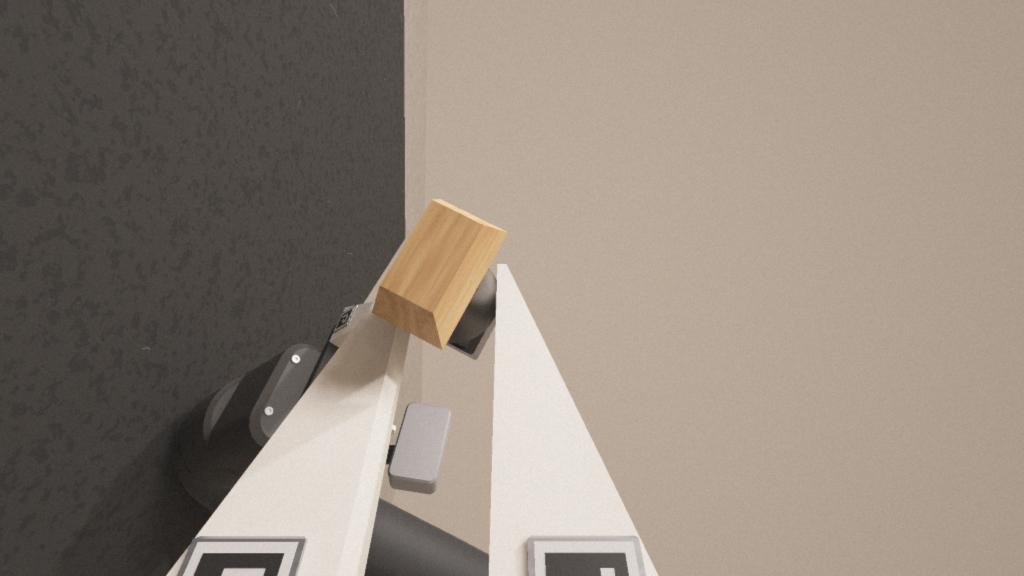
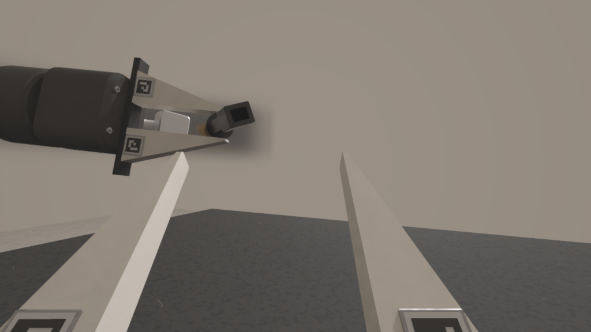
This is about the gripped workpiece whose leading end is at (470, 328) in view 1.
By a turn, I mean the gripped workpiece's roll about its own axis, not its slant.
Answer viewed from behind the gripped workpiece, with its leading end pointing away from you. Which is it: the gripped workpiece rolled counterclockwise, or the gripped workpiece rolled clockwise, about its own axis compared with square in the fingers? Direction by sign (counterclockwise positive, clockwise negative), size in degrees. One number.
-27.4

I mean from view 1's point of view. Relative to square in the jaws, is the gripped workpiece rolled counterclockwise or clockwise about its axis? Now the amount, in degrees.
Clockwise, 27.4 deg

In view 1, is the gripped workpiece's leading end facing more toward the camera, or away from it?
Away

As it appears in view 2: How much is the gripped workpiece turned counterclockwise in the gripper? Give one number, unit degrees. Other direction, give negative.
27.4
